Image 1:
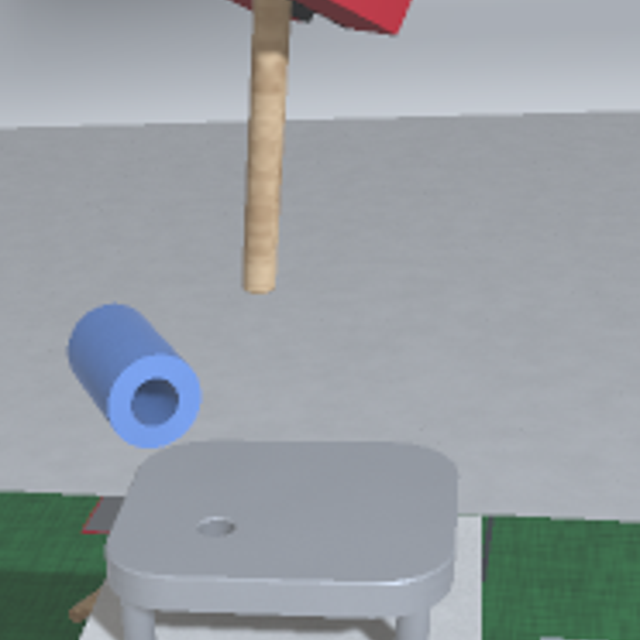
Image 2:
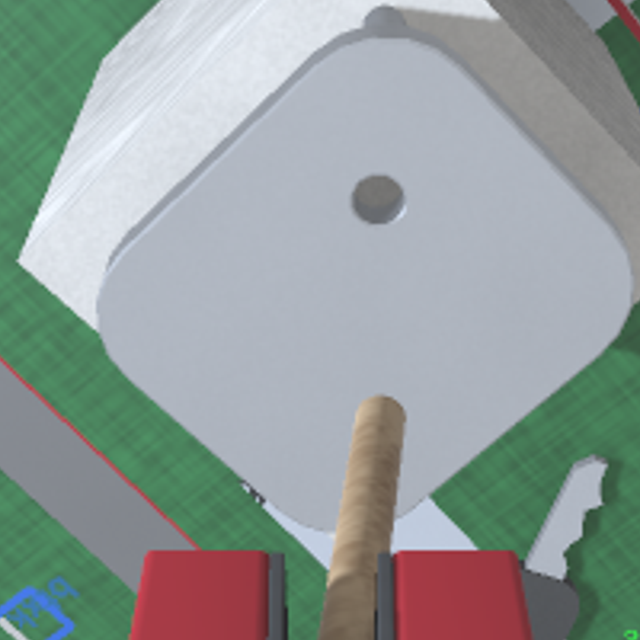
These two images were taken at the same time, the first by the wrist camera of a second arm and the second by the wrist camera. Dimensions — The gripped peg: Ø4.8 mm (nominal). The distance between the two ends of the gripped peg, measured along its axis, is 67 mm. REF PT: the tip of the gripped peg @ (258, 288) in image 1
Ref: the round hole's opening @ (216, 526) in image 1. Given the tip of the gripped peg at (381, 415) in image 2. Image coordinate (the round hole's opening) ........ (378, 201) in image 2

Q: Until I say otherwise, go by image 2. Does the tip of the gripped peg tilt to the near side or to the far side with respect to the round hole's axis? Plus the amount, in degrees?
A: 0 degrees
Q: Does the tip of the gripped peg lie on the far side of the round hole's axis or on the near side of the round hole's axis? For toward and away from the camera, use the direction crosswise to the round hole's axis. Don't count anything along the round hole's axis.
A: Far side
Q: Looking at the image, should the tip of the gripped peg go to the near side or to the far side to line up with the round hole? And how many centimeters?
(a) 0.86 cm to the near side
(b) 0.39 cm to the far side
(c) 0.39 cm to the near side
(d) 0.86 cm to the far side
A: a
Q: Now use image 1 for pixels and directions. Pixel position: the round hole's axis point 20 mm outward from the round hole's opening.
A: (211, 405)
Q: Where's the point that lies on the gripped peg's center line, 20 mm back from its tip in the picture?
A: (265, 140)
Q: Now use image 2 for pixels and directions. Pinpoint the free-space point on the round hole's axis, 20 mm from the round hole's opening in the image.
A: (383, 270)
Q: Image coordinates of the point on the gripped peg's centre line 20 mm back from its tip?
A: (365, 525)
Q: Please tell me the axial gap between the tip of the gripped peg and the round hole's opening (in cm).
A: 3.50 cm
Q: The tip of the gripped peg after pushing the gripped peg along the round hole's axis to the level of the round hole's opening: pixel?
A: (373, 274)
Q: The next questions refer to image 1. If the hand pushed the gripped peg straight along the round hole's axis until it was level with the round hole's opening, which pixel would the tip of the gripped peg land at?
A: (262, 510)
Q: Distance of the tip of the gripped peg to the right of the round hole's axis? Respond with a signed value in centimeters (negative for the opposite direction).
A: 0.72
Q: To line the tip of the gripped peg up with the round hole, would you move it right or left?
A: Left
